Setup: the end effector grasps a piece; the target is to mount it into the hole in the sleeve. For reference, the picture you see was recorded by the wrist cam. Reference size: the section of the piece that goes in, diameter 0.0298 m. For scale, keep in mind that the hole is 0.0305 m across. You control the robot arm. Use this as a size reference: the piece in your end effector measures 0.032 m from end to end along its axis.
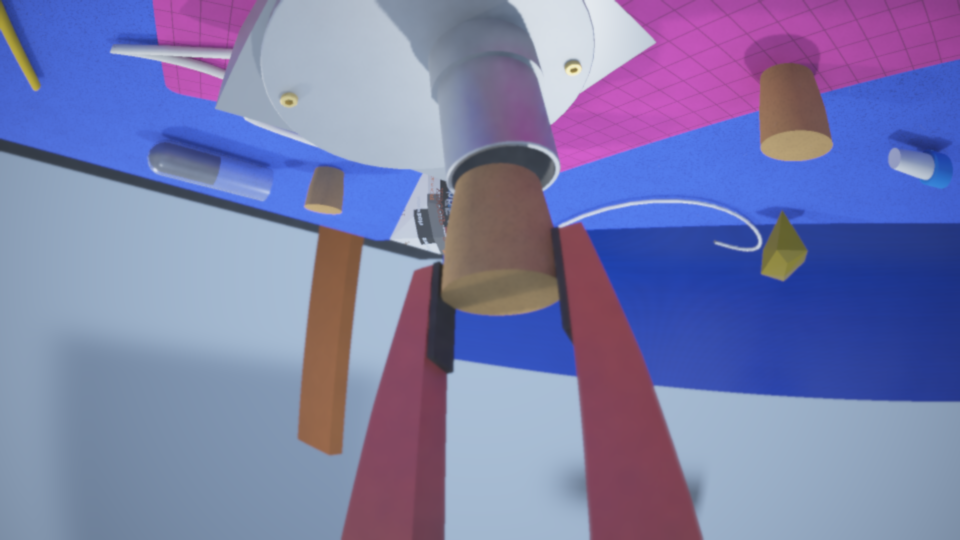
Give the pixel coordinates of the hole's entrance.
[504, 177]
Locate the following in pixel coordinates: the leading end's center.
[498, 189]
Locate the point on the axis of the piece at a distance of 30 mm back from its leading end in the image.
[502, 286]
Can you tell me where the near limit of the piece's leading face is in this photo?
[493, 163]
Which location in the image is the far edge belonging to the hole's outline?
[508, 202]
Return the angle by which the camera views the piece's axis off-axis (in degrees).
56°
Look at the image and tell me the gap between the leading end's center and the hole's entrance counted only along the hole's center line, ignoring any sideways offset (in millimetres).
3 mm
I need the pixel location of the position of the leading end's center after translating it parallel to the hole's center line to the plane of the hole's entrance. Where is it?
[496, 179]
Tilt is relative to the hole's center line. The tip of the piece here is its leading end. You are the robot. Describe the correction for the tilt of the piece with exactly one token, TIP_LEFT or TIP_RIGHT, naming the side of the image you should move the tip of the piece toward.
TIP_LEFT
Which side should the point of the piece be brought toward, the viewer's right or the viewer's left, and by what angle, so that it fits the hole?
The viewer's left, 5°
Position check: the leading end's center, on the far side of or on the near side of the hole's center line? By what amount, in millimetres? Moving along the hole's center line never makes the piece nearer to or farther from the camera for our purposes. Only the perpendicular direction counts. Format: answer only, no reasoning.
Far side, 1 mm
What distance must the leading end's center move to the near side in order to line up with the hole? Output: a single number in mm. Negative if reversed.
1
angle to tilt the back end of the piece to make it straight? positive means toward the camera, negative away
-4°
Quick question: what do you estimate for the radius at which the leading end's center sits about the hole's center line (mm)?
2 mm
